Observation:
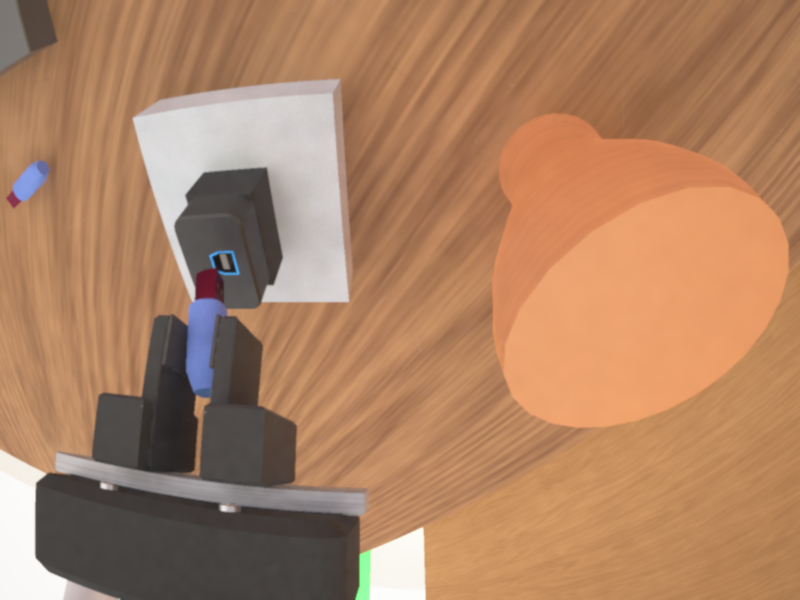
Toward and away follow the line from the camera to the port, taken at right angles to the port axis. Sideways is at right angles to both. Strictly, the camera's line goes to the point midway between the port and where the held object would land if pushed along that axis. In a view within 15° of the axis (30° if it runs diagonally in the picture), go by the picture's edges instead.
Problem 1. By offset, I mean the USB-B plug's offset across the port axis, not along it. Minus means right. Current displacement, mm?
2 mm
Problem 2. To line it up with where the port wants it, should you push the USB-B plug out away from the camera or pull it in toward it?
Push out
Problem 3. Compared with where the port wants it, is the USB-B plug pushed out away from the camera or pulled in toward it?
Pulled in
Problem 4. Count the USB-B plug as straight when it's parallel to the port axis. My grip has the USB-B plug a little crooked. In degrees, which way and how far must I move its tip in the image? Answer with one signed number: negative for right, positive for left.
-20°
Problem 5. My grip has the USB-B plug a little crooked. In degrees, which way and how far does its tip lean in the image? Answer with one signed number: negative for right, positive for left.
20°
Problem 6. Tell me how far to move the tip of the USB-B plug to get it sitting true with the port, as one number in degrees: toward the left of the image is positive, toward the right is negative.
-20°
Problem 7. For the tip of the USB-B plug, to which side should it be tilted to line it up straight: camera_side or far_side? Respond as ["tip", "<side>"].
["tip", "far_side"]
